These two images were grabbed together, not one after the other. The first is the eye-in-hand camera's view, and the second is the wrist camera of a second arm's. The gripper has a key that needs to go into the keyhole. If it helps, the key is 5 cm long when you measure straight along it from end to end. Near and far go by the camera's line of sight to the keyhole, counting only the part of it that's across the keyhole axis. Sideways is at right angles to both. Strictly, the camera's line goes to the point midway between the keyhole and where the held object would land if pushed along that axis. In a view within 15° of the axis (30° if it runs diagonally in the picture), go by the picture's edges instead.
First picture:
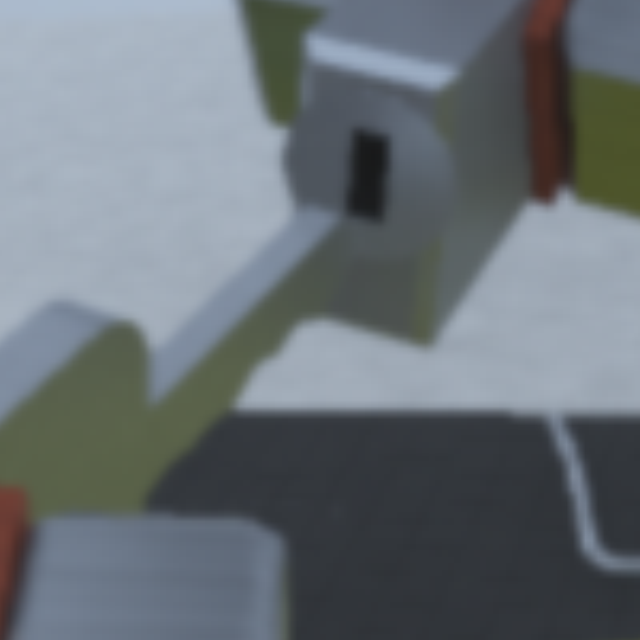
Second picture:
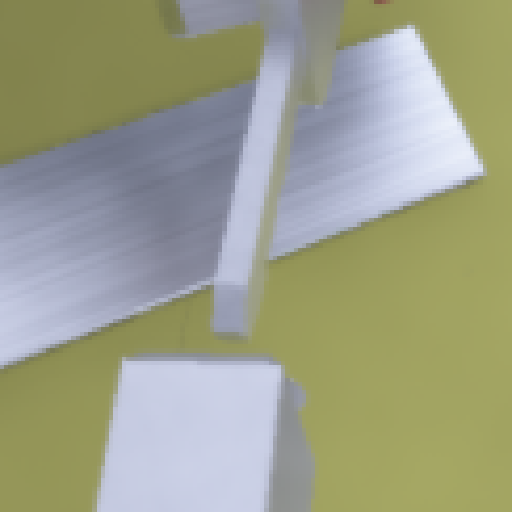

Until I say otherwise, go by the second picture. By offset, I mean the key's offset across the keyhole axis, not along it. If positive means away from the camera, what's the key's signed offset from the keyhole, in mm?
+2 mm
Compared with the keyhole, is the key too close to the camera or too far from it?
Too far
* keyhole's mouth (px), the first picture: [368, 175]
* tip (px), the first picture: [341, 234]
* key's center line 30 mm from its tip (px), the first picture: [87, 492]
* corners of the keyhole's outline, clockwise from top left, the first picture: [352, 125], [392, 135], [384, 225], [345, 214]
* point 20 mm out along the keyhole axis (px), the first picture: [241, 326]
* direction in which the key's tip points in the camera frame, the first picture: [0.41, -0.34, 0.84]
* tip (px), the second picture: [230, 336]
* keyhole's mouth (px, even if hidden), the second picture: [222, 392]
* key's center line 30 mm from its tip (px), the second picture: [293, 26]
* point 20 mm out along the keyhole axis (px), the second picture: [253, 163]
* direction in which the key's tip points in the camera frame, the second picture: [-0.08, 0.88, -0.47]
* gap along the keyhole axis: 5 mm
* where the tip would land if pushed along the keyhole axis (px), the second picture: [221, 400]
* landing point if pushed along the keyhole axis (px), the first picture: [371, 198]
